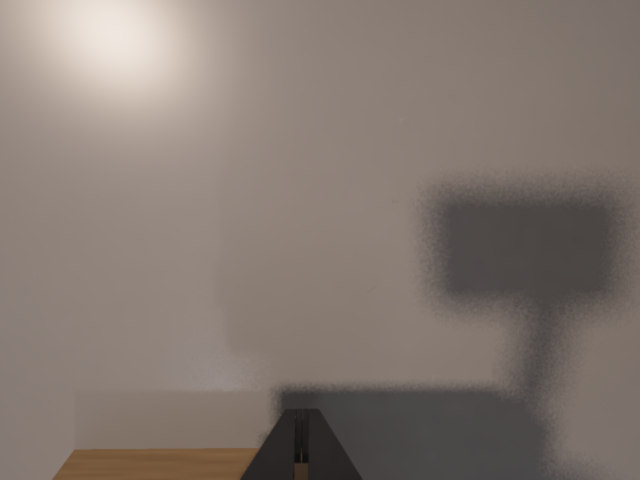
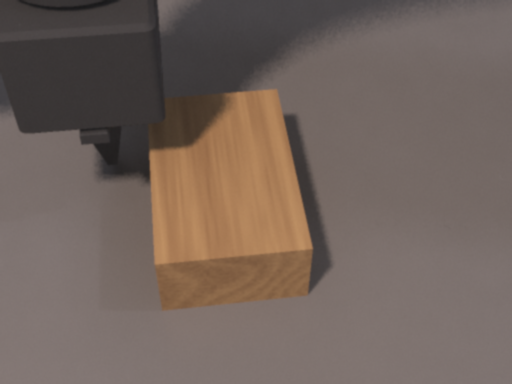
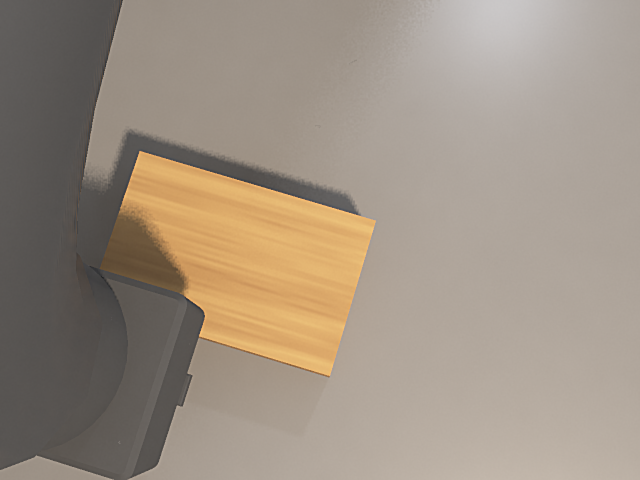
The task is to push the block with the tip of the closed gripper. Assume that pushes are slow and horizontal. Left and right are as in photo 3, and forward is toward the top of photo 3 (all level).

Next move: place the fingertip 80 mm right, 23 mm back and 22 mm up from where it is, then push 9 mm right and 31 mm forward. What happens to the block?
It slides, and turns counterclockwise by about 10° (seen from above).
